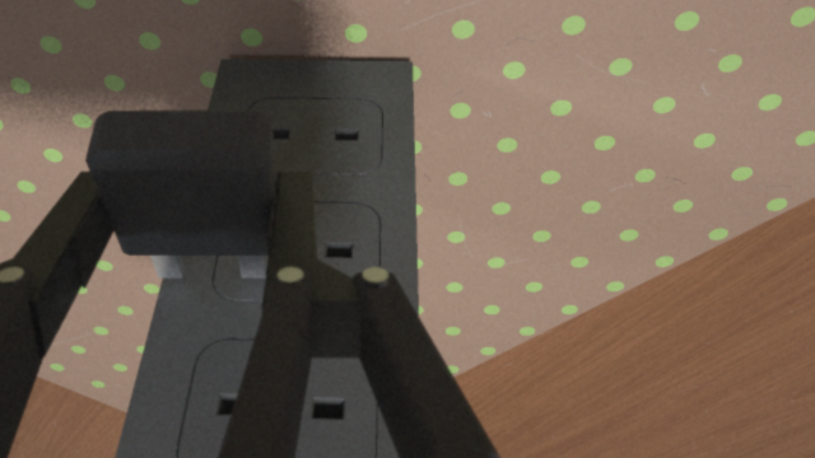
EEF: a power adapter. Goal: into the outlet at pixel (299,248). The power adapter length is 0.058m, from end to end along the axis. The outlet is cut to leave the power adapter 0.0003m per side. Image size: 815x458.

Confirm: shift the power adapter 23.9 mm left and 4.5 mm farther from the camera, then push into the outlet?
Not yet. That move goes the wrong way. Swing the power adapter's rear end 7 degrees farther from the camera, pivoting on its tip. Roll it 3 degrees clockwise, as seen from its rear end. Move the power adapter 23.9 mm right and 4.5 mm farther from the camera. Then push it straight in.
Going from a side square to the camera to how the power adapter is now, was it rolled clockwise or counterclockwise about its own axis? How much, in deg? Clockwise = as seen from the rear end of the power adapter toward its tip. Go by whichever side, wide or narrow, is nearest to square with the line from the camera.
17 degrees clockwise
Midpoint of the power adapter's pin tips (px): (212, 272)
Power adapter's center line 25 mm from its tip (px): (200, 219)
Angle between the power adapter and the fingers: 64 degrees
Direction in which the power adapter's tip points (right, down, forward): [0.00, 0.63, 0.78]
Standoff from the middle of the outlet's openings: 2.0 mm
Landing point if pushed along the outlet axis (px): (213, 276)
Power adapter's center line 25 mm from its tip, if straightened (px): (198, 209)
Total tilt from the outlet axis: 7 degrees
